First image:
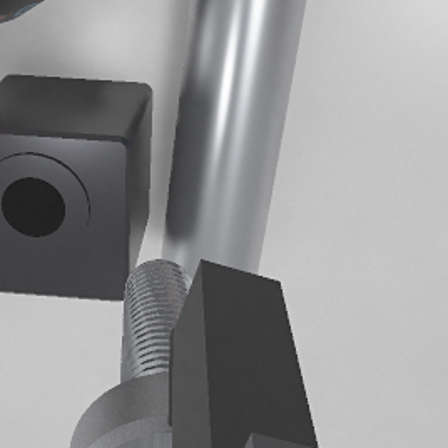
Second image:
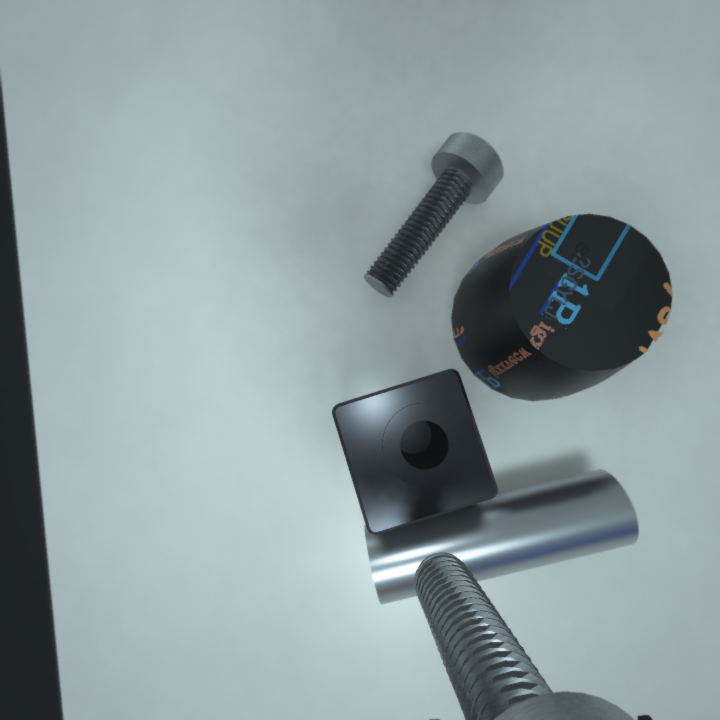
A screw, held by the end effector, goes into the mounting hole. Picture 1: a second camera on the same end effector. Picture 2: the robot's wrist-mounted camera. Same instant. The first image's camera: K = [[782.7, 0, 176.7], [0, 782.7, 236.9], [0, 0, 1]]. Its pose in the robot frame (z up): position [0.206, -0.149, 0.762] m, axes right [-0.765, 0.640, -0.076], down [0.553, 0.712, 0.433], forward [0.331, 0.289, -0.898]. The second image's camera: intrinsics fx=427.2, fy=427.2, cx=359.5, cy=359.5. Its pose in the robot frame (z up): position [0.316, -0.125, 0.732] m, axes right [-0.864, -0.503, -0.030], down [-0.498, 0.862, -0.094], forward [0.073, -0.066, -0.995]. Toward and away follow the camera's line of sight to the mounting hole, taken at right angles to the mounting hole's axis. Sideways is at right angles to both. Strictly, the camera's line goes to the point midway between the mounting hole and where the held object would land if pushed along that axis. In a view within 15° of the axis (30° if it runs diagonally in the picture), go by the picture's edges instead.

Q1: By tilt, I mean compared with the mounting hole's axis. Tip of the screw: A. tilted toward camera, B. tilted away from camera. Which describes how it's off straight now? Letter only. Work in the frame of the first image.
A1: B
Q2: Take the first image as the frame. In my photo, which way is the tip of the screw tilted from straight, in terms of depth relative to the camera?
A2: Away from the camera
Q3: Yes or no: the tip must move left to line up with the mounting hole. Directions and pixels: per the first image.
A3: Yes
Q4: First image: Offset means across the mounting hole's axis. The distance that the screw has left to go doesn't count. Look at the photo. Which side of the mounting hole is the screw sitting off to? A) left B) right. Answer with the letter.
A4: B
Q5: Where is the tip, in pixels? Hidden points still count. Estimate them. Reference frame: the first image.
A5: [159, 289]
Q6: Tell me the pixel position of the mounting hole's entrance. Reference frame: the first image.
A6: [33, 207]
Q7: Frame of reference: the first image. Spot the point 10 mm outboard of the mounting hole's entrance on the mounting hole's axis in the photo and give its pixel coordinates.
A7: [23, 224]
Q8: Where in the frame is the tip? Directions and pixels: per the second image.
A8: [441, 579]
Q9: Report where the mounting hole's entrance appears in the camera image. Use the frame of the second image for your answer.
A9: [424, 444]
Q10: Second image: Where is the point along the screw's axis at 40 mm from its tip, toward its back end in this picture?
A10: [498, 688]
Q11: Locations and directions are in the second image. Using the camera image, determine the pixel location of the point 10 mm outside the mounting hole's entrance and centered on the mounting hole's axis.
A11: [428, 448]
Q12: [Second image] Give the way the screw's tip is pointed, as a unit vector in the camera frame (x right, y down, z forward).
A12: [-0.08, 0.01, 1.00]
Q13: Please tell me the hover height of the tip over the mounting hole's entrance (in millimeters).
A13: 21 mm
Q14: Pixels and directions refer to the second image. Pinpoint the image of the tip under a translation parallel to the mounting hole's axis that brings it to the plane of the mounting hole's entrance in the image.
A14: [431, 553]
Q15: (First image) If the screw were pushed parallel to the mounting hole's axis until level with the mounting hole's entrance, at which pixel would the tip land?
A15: [167, 249]
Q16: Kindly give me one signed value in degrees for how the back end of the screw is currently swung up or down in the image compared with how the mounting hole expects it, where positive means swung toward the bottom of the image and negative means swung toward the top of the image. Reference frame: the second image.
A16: +5°
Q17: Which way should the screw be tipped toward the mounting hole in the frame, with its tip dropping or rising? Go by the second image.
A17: dropping
